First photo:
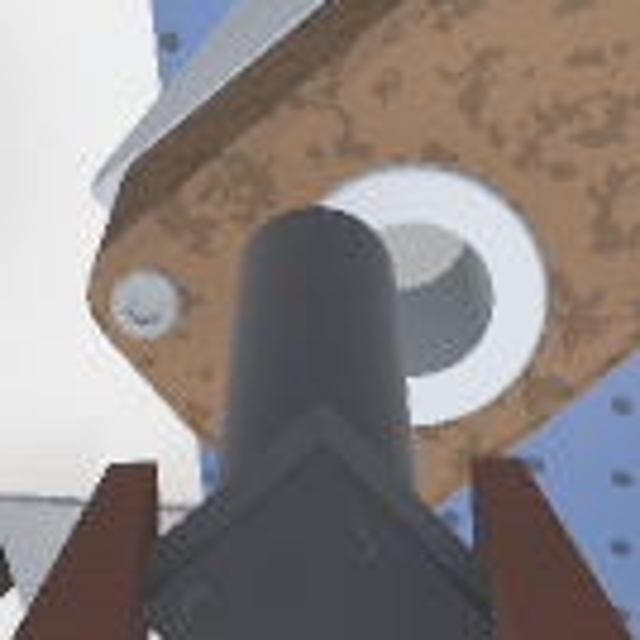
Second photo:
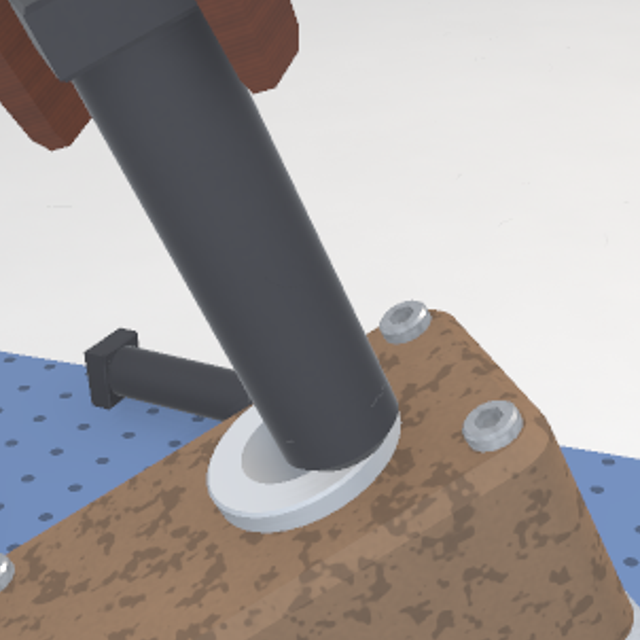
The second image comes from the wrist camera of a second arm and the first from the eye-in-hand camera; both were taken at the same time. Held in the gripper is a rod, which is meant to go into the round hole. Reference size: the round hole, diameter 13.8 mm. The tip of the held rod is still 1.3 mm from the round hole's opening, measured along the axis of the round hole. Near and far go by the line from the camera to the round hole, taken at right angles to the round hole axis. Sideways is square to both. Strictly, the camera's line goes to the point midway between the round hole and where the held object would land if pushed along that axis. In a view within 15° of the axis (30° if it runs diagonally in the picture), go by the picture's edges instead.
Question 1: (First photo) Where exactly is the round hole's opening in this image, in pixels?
(412, 299)
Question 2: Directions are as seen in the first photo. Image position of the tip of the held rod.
(315, 272)
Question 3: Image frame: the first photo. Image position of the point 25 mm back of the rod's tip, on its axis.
(315, 401)
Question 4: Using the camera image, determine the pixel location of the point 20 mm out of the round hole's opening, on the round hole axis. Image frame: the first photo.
(428, 386)
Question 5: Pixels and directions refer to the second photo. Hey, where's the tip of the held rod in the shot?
(347, 441)
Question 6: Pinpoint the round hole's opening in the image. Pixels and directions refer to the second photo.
(296, 438)
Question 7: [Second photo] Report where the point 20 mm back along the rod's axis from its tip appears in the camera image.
(266, 287)
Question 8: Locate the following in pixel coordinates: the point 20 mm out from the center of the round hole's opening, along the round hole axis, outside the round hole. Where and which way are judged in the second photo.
(208, 299)
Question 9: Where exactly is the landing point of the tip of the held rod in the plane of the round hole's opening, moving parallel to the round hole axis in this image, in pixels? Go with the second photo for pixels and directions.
(352, 450)
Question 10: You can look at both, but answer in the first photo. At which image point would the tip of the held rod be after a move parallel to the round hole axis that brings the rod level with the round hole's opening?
(315, 268)
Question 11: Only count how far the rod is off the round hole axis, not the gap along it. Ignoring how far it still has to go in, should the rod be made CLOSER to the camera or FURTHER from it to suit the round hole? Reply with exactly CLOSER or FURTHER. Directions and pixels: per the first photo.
FURTHER
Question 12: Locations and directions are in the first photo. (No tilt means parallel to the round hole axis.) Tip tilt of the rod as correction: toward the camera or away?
As correction, the tip should be tilted 3.6° away from the camera.
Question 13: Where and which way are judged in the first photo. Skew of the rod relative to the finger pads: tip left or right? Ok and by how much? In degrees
Right, 0.6°
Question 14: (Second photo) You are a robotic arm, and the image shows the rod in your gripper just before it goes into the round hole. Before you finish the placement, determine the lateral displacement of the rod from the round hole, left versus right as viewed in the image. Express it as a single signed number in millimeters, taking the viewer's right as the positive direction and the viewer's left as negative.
+4.6 mm
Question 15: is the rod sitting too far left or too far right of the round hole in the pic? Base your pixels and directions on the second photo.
too far right
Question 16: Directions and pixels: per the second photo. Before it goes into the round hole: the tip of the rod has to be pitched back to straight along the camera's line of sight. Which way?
Away from the lens
